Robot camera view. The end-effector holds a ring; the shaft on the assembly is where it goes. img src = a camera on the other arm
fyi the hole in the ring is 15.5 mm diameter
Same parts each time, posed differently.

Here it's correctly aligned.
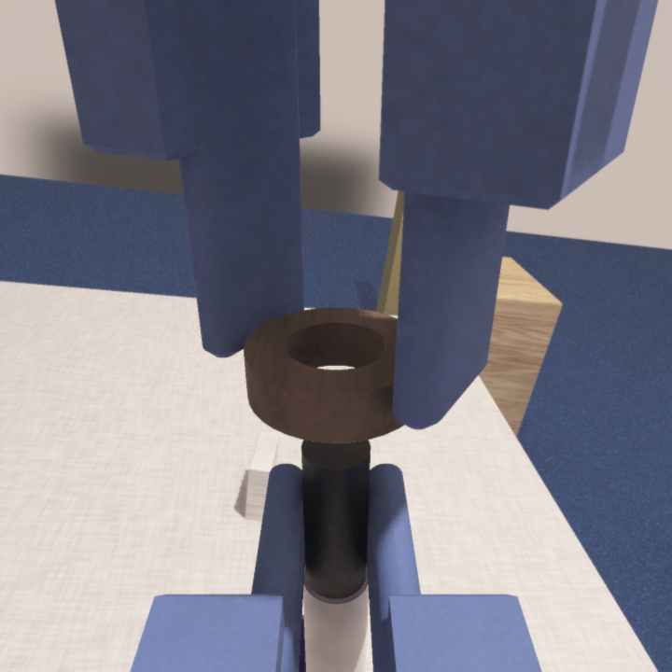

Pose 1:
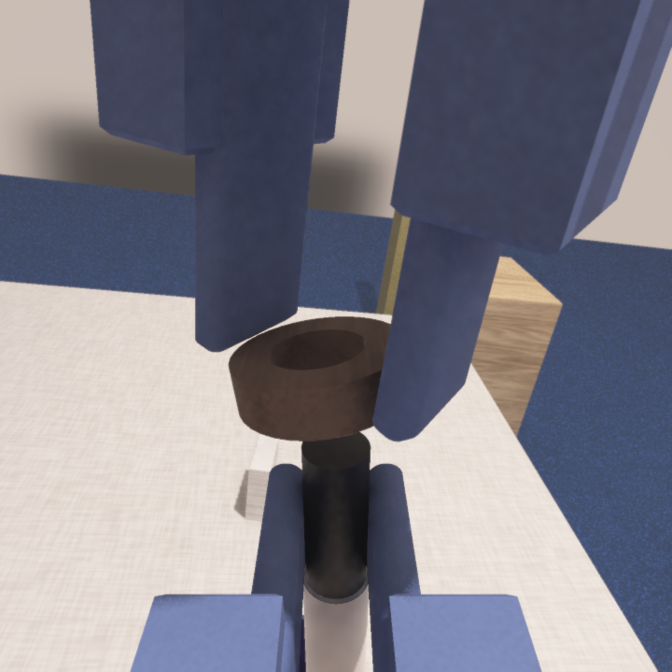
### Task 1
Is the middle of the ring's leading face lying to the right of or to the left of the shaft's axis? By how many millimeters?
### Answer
Left, 2 mm
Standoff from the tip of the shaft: 10 mm

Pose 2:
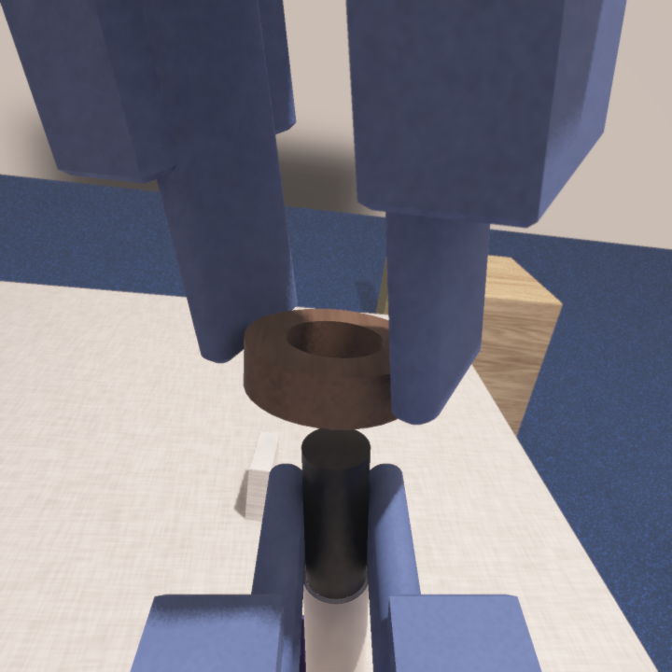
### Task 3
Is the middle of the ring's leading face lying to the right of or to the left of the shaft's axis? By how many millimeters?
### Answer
Left, 1 mm
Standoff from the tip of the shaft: 12 mm
